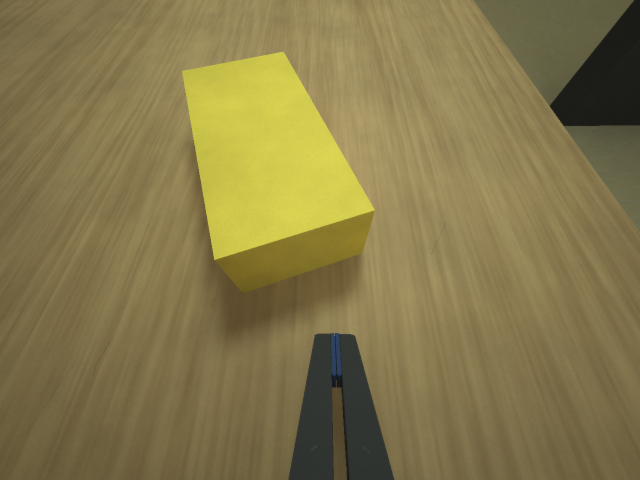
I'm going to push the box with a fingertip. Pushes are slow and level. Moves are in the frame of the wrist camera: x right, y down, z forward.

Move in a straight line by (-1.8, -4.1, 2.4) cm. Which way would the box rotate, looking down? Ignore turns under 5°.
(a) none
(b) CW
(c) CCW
a

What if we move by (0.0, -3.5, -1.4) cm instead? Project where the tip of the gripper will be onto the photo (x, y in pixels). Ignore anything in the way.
(336, 258)
